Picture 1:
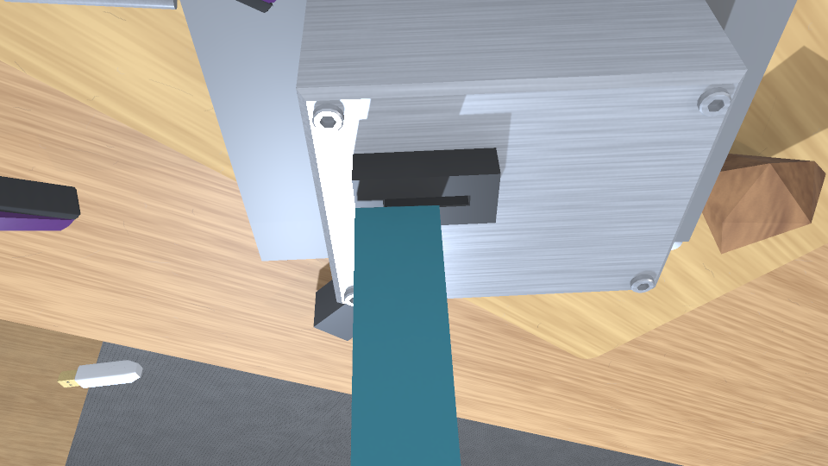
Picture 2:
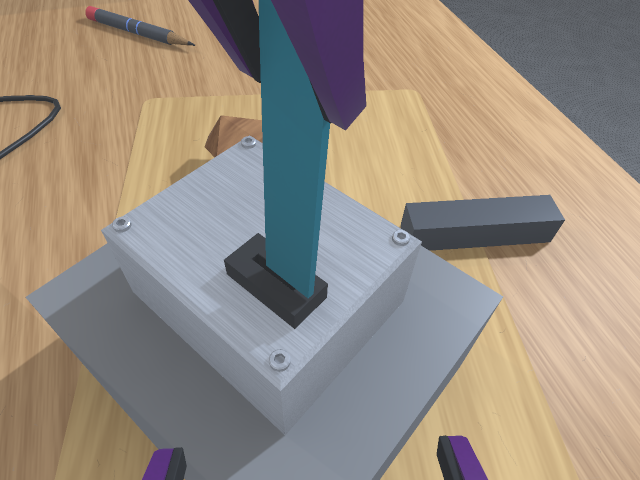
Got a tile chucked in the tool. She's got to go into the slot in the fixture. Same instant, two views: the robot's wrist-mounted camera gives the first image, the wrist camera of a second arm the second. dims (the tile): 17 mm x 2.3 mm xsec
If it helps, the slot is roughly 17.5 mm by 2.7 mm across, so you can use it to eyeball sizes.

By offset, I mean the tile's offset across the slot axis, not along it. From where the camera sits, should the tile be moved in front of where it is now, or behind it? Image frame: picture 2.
behind
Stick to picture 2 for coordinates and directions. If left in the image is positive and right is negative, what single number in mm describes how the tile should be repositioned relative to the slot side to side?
+4.1 mm
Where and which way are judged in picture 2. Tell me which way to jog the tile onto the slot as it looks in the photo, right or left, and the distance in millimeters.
Left, 4.1 millimeters
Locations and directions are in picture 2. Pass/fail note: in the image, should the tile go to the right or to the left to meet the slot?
To the left
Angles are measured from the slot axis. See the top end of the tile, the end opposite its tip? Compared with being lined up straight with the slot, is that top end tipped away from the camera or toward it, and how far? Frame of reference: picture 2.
Away from the camera, 2 degrees.
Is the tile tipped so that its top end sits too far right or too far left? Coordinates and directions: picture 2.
right
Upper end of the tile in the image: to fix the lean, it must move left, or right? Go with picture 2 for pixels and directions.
left
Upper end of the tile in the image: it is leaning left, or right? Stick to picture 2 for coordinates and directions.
right
